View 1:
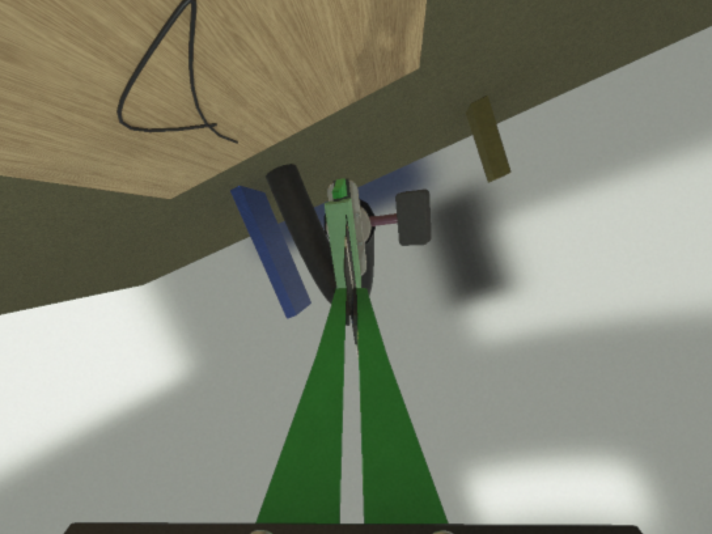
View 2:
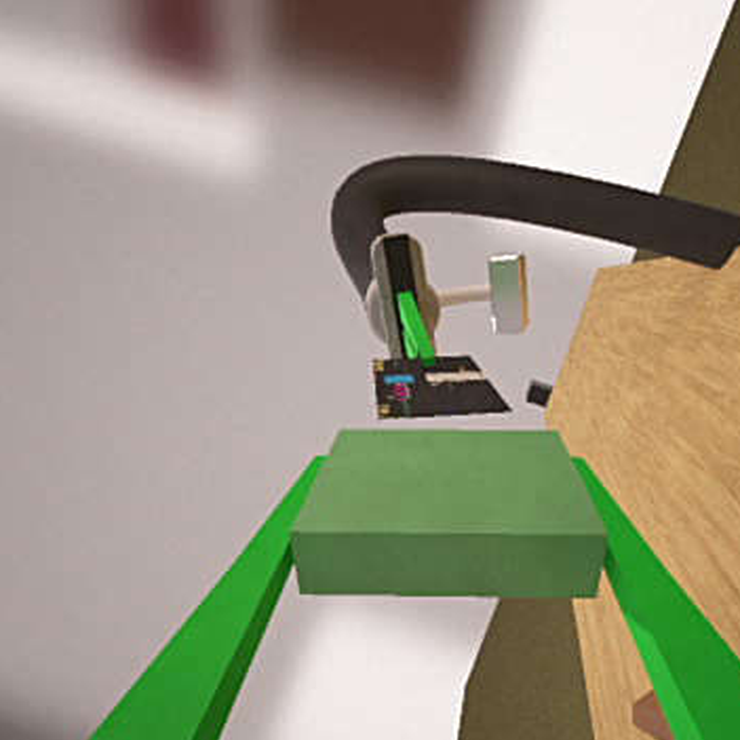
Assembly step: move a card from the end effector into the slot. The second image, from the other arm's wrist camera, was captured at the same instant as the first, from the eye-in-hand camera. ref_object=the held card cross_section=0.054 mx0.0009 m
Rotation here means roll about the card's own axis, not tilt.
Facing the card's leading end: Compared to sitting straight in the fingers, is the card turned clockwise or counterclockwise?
Clockwise
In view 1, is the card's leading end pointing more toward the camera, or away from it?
Away
